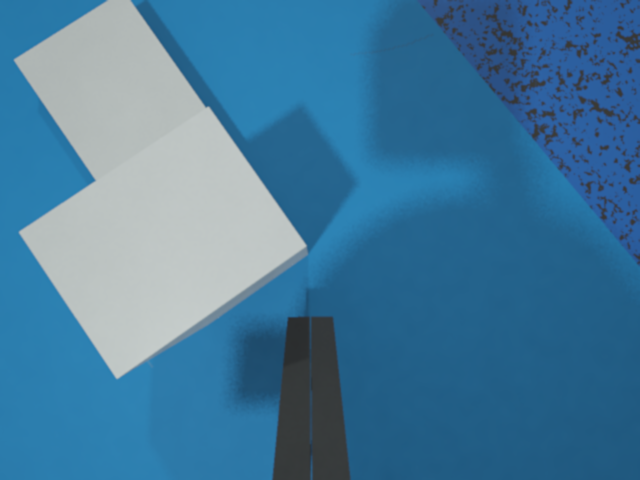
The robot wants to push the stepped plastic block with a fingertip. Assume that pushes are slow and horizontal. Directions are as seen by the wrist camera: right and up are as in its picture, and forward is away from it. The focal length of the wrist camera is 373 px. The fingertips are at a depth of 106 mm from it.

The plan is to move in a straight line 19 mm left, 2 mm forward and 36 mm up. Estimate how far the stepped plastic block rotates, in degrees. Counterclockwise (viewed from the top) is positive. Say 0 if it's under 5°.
15

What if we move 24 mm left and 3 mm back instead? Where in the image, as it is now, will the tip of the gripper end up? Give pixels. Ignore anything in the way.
[221, 339]

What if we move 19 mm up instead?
[310, 268]
